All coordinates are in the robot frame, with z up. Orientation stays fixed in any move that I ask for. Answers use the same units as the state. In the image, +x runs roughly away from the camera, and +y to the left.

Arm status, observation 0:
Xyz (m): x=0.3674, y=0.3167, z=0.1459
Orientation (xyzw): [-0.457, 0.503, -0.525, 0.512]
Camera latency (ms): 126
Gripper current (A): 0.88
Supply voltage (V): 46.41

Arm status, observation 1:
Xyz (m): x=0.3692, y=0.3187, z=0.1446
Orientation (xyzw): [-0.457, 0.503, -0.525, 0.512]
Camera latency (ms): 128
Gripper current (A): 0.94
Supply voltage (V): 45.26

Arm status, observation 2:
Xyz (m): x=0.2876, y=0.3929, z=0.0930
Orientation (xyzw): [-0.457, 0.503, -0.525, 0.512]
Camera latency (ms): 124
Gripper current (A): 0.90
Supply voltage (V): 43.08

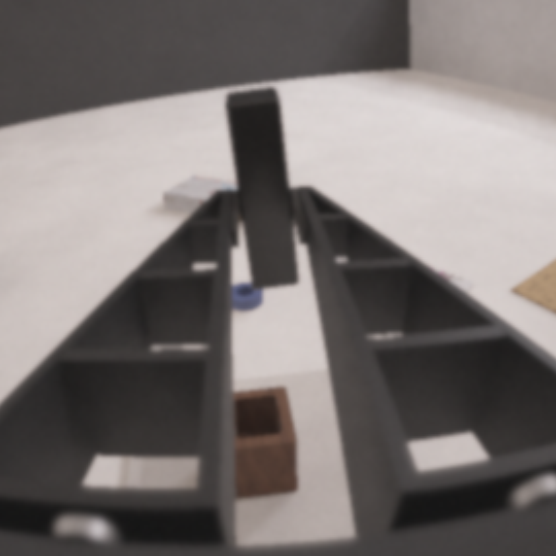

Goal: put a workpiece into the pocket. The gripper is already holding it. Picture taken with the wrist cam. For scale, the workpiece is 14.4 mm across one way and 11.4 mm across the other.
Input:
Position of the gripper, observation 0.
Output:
x=0.3674, y=0.3167, z=0.1459

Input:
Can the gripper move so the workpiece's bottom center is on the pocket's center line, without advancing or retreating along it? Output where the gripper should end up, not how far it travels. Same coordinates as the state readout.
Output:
x=0.2850, y=0.4006, z=0.0930

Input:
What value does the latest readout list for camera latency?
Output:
124 ms
